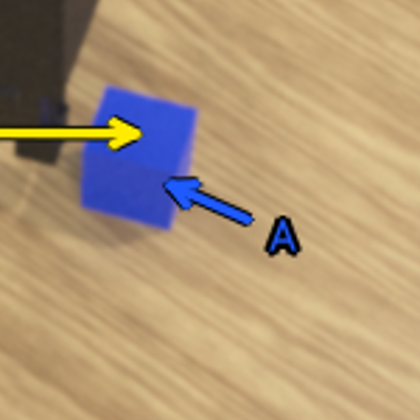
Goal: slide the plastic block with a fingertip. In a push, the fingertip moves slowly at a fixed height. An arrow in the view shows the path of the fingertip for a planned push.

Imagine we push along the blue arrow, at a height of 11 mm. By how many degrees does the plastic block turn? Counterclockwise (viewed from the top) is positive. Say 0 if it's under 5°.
0
